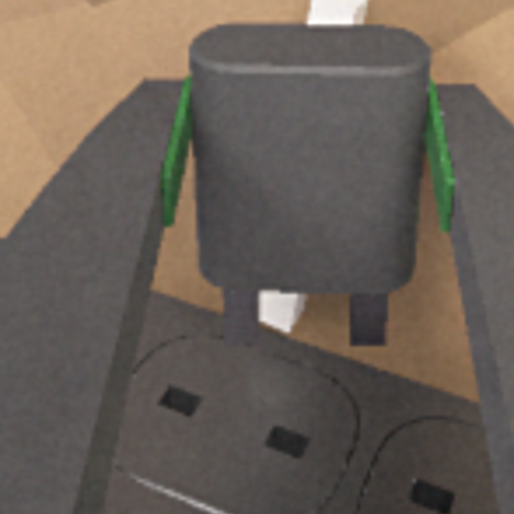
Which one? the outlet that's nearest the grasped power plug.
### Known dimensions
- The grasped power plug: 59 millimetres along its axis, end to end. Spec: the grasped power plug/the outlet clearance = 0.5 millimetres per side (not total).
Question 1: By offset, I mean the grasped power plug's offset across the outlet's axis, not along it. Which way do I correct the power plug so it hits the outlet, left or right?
left
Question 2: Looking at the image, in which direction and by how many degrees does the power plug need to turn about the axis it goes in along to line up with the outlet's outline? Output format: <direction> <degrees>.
clockwise 21
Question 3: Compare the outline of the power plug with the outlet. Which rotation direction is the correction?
Clockwise
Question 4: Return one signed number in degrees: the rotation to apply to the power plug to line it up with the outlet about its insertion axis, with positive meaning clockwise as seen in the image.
21
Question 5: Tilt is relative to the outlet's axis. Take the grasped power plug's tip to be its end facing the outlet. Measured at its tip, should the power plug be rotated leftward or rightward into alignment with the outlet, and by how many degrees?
Leftward, 3°
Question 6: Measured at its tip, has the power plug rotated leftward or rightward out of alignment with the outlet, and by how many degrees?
Rightward, 3°
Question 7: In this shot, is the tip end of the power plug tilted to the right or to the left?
It's tilted to the right.
